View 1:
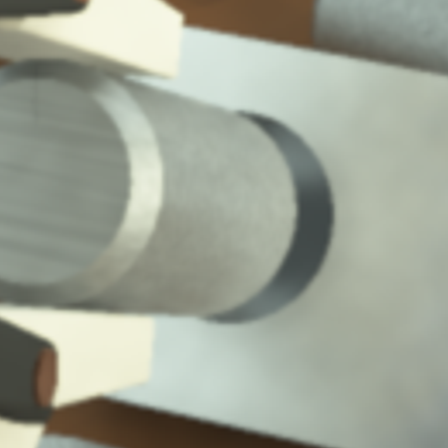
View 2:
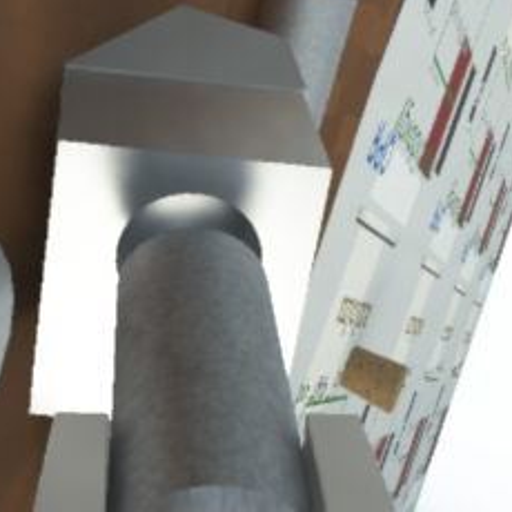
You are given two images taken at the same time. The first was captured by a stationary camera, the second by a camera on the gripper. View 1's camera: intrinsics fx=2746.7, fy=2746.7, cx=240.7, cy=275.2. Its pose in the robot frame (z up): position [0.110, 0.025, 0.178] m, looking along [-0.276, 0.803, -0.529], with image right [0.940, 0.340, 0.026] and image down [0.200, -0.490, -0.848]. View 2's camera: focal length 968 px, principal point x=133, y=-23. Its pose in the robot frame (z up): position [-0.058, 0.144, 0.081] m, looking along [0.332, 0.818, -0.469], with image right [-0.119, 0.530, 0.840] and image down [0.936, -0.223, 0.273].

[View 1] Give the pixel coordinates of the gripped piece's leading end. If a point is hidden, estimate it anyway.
x=198, y=211
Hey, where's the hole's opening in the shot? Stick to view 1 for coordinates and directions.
x=230, y=216
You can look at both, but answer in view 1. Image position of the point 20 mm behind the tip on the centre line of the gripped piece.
x=135, y=199
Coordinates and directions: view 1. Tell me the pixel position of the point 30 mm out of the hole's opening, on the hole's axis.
x=141, y=195
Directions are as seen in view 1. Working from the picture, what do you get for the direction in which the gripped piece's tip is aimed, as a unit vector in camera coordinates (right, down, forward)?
[0.28, 0.03, 0.96]
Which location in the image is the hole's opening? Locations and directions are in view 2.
x=188, y=258
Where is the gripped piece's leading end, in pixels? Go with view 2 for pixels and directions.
x=191, y=285
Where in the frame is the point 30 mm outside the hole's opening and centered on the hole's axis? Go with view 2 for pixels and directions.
x=203, y=410
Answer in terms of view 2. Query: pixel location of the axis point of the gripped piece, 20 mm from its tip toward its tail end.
x=199, y=387
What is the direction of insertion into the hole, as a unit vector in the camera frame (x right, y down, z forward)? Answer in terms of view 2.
[-0.01, -0.33, 0.94]
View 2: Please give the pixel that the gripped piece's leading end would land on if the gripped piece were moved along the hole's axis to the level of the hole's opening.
x=188, y=252
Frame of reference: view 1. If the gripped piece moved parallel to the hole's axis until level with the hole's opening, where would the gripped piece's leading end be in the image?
x=219, y=216
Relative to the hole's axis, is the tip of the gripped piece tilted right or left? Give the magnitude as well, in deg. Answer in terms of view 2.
1° right
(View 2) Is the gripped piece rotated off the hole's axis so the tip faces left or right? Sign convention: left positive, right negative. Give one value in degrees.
-1
